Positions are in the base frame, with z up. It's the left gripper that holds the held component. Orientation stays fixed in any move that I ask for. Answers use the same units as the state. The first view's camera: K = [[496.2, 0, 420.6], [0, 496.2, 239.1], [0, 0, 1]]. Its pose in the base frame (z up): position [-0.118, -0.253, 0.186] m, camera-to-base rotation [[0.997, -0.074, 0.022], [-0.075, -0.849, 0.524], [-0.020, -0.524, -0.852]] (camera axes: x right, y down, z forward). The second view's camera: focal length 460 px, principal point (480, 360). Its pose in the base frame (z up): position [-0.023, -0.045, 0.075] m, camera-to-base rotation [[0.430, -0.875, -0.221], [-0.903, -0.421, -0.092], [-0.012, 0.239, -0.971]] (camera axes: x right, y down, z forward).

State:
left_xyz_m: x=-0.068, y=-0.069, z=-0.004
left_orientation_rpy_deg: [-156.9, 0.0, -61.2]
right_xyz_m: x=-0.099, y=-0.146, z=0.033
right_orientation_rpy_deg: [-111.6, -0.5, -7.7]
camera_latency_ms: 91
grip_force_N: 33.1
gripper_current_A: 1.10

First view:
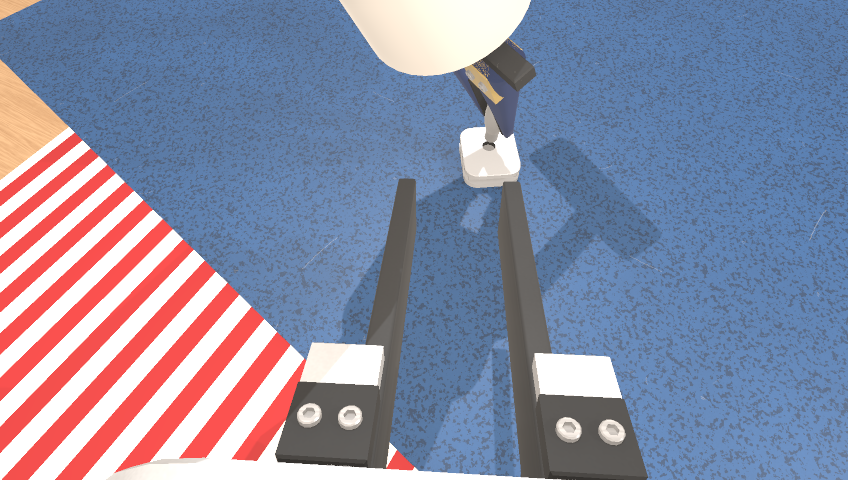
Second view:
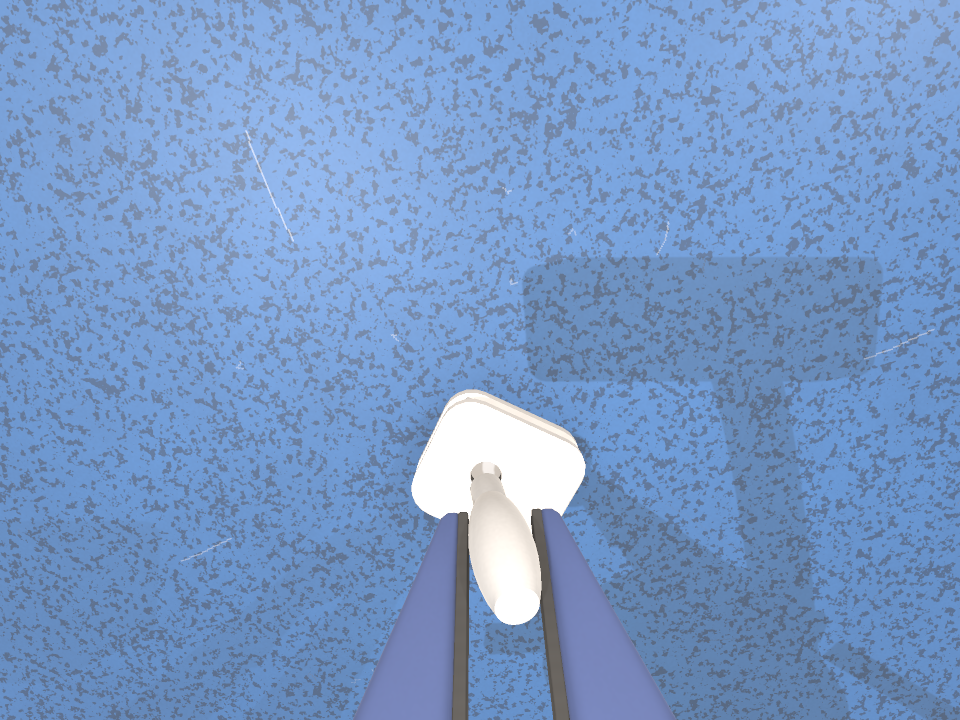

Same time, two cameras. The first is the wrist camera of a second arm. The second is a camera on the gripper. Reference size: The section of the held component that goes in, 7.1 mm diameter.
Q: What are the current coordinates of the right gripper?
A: x=-0.099, y=-0.146, z=0.033
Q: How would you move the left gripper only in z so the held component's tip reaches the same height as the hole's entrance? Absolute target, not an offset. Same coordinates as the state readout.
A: x=-0.068, y=-0.069, z=-0.010
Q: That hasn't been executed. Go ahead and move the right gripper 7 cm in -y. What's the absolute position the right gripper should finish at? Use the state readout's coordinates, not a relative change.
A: x=-0.099, y=-0.216, z=0.033
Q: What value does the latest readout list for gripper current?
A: 1.10 A
